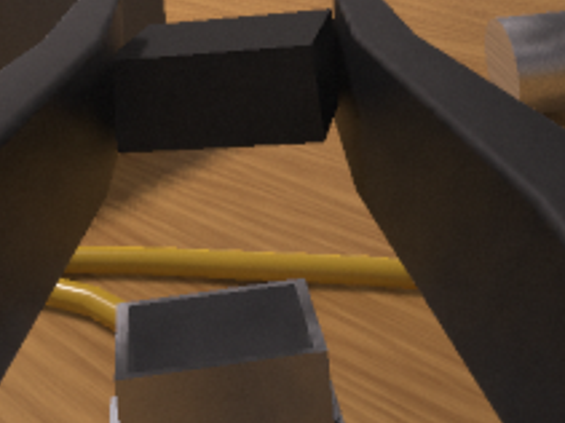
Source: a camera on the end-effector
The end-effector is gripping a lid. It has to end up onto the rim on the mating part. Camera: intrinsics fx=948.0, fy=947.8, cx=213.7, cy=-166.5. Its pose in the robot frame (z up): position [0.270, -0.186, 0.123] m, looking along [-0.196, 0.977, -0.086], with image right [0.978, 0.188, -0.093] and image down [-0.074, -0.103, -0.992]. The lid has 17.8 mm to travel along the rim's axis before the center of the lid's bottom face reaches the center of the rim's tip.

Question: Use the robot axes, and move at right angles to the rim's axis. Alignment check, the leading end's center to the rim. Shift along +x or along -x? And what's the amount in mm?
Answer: 0.0 mm

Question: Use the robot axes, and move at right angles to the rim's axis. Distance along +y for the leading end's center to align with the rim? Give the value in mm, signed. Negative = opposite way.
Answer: -25.2

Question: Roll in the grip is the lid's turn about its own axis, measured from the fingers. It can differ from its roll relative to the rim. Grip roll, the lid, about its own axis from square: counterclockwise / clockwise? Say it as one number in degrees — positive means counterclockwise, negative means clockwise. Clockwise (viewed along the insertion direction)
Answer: -14

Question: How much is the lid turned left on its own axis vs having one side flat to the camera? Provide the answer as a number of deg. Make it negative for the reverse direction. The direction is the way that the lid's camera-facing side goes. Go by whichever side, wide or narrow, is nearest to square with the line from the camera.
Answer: 16

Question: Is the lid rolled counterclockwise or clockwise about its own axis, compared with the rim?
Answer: Clockwise

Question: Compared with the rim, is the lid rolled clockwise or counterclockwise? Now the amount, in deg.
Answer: 19° clockwise

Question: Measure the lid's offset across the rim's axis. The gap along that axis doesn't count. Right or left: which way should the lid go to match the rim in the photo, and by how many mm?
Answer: Left, 5.6 mm

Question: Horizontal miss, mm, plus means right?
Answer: 5.6 mm

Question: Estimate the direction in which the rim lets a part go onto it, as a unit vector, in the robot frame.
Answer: [0.00, 0.00, -1.00]

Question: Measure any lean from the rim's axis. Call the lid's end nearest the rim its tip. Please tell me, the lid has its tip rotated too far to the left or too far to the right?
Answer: Too far to the right.

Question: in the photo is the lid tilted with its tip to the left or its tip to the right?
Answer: right

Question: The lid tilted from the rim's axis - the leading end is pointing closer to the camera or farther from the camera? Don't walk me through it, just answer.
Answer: Closer

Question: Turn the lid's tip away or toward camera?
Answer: away

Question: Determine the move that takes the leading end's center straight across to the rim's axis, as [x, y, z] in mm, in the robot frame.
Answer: [0.0, -25.2, 0.0]

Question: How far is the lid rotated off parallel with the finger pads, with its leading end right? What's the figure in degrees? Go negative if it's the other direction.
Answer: 7

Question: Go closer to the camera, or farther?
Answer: Closer.
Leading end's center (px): (235, 122)
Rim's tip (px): (216, 325)
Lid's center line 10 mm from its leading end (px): (226, 61)
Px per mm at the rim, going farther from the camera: 4.5
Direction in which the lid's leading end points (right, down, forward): [0.15, 0.99, 0.02]
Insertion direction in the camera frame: [0.09, 0.99, 0.09]
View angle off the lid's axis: 72°
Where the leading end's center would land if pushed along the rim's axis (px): (245, 230)
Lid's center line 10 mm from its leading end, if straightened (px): (229, 61)
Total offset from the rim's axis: 25.2 mm
